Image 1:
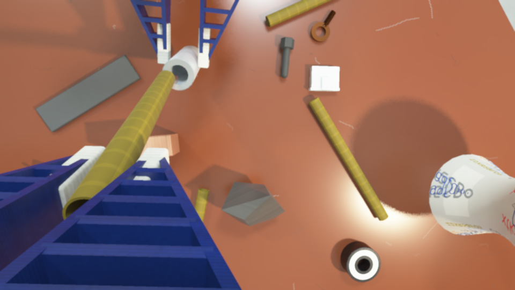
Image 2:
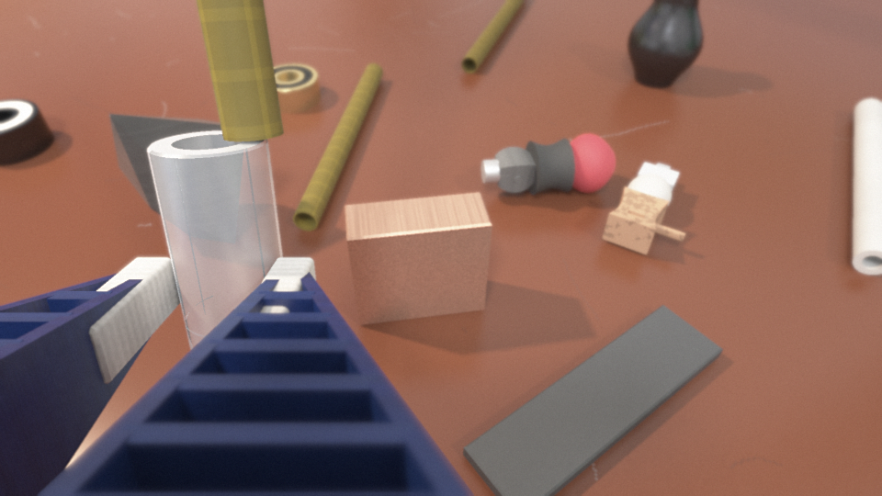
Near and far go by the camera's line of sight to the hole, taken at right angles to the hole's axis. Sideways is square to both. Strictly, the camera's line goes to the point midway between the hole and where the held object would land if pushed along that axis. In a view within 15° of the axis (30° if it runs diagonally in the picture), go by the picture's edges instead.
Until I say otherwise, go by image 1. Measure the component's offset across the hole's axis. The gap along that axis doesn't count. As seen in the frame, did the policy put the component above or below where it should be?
Below
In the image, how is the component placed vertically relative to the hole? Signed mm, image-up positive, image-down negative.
-2.0 mm
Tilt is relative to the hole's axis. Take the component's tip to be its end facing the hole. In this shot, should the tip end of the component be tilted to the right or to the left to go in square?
It should be tilted to the right.
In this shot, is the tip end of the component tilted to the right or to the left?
It's tilted to the left.
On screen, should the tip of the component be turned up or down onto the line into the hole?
down
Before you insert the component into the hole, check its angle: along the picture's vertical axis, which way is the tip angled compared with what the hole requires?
Up
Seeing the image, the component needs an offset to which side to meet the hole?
The right
